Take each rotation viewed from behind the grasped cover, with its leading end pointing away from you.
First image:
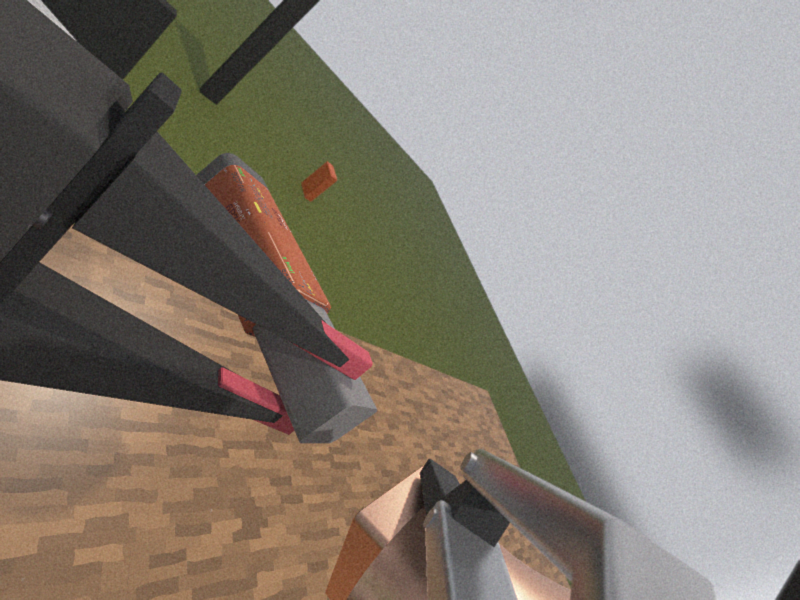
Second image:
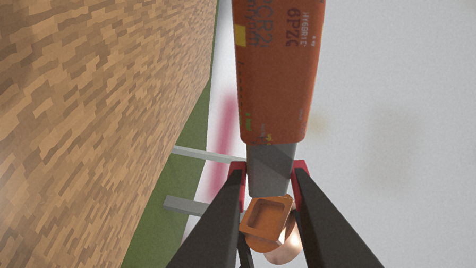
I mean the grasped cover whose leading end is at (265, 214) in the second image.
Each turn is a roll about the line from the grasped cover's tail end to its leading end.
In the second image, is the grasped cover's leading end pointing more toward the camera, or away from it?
Toward

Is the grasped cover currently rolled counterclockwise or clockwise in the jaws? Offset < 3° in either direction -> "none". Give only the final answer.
Counterclockwise
